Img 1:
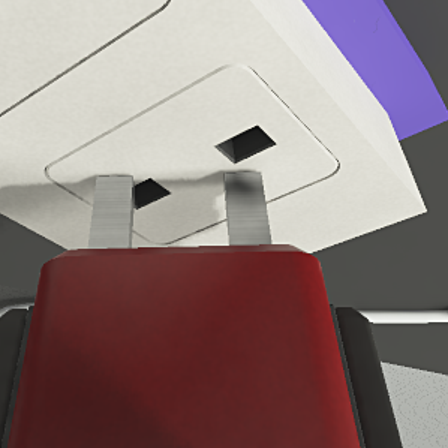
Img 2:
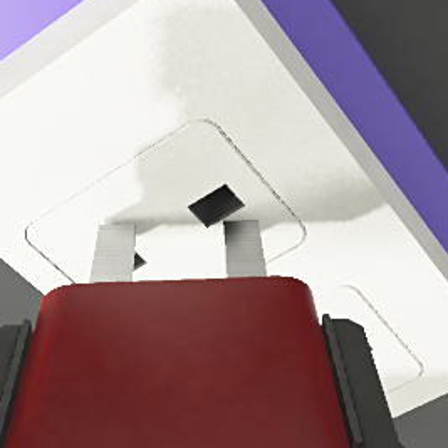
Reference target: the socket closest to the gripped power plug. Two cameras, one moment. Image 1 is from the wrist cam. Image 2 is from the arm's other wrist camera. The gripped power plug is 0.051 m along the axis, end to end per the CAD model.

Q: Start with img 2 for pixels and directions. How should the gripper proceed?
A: Twist the gripped power plug 36° counterclockwise, as seen from its tail end. Shift the gripped power plug 2 mm left and 2 mm away from the camera. Then push it straight in.
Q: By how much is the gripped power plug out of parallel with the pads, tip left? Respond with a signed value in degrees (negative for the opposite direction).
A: 0
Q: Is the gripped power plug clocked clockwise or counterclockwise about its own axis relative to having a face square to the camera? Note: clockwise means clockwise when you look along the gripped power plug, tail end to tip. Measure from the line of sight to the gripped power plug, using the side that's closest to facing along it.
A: counterclockwise
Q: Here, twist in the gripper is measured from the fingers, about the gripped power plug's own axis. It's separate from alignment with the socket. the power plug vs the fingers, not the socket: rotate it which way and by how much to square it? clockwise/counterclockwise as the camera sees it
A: clockwise, 2°
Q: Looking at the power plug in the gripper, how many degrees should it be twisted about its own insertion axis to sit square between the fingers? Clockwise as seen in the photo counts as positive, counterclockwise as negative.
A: 2°
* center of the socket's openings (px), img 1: [191, 171]
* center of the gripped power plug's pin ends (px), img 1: [178, 179]
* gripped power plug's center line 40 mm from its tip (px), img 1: [182, 444]
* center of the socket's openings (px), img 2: [166, 235]
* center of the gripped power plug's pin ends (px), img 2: [179, 229]
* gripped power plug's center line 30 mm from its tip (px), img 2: [178, 386]
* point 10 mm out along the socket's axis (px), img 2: [164, 277]
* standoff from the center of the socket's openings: 0 mm
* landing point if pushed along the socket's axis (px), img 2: [179, 227]
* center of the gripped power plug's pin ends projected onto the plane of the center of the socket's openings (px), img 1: [178, 177]
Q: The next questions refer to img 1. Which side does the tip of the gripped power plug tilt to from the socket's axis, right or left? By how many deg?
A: right, 1°
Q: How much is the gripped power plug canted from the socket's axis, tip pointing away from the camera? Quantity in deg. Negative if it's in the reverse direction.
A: 1
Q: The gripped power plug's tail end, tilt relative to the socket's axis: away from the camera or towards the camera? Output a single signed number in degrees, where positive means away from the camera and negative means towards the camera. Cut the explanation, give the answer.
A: -1
